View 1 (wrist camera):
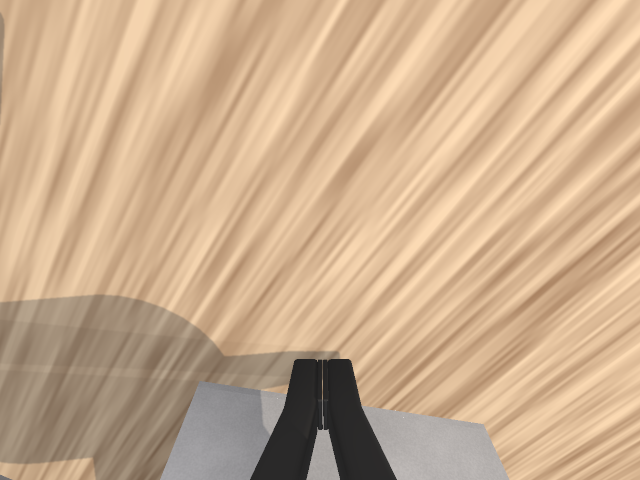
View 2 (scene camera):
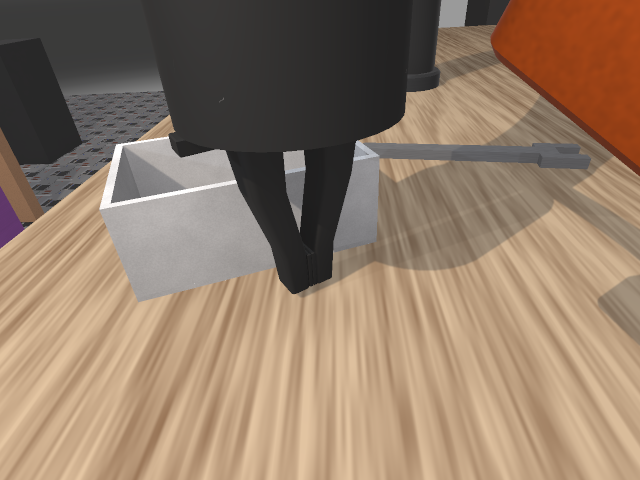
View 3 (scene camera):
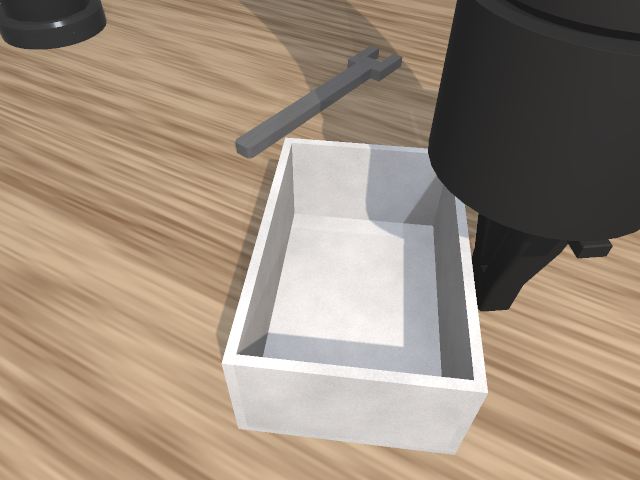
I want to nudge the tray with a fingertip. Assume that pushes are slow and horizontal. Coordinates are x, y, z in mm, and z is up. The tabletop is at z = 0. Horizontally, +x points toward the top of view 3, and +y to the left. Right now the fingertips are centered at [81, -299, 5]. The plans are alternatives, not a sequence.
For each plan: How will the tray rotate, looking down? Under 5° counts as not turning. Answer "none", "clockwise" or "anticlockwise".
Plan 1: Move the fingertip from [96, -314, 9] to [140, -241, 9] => anticlockwise
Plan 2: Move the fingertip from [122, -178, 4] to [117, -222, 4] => clockwise
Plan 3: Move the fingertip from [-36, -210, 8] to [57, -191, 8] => clockwise
